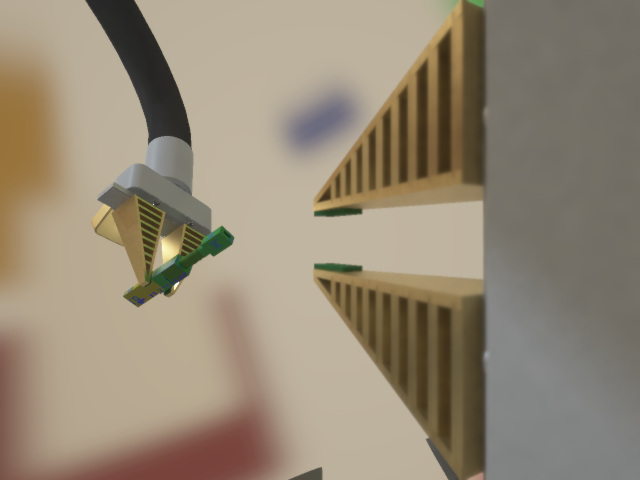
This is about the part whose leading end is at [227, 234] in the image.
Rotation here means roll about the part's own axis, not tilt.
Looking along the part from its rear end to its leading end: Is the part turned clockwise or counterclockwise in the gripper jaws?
counterclockwise

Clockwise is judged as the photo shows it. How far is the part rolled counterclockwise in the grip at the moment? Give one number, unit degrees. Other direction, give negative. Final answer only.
-16.8
